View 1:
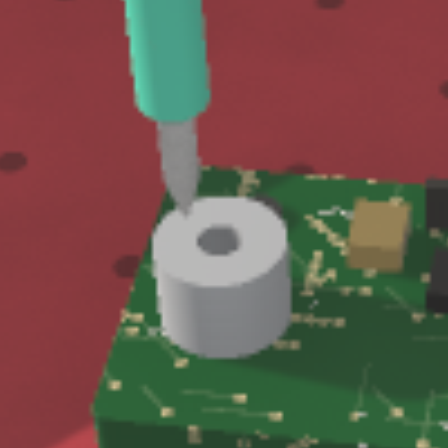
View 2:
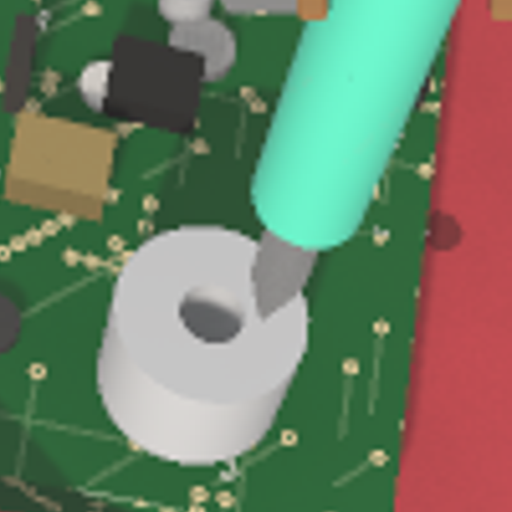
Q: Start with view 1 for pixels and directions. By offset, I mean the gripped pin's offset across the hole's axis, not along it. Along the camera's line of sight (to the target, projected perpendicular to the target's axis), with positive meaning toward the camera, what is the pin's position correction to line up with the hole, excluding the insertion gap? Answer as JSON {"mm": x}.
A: {"mm": -3}

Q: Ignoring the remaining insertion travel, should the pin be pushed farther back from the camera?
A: Yes.

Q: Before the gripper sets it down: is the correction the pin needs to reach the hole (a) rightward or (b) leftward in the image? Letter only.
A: a

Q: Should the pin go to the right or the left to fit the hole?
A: It should go to the right.
